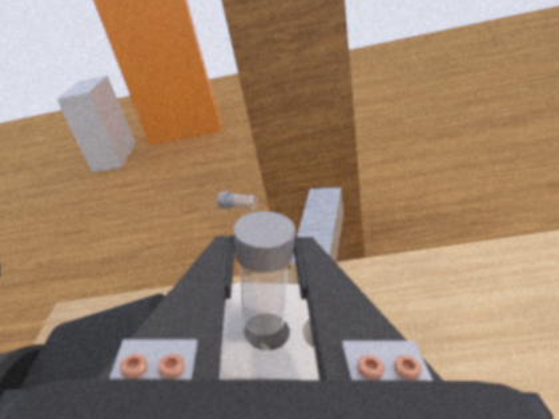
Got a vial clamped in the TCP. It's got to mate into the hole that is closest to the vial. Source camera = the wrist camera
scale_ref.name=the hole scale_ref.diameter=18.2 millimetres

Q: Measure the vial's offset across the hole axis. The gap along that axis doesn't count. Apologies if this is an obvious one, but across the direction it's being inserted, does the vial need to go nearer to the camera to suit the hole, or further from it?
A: nearer

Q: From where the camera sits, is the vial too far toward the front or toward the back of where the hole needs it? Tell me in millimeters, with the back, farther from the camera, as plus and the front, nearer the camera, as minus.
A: +1.7 mm

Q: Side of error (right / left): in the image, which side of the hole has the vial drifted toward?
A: Left

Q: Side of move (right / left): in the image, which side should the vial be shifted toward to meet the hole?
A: Right
